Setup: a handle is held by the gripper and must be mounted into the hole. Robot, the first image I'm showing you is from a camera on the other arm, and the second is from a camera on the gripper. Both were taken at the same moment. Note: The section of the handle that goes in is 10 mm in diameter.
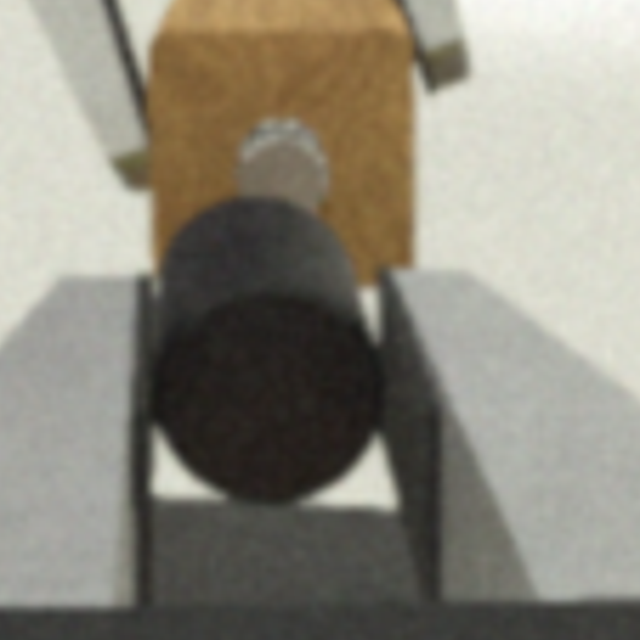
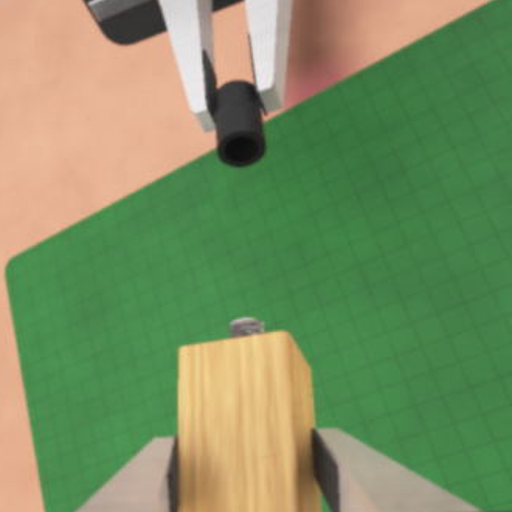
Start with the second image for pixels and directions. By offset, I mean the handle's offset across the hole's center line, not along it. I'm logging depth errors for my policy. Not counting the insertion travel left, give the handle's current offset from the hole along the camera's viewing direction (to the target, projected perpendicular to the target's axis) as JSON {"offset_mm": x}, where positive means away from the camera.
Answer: {"offset_mm": 7}
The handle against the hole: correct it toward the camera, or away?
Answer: toward the camera
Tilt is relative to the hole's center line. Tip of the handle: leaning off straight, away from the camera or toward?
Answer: Toward
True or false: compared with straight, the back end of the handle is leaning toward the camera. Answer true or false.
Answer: false
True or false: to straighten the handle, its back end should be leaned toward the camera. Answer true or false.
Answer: true
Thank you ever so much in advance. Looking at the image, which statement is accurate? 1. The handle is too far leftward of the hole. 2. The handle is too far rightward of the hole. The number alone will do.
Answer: 1
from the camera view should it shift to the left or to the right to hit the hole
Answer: to the right
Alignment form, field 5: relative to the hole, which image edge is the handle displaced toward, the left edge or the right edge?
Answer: Left edge
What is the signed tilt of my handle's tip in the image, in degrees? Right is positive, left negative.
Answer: 2.8°
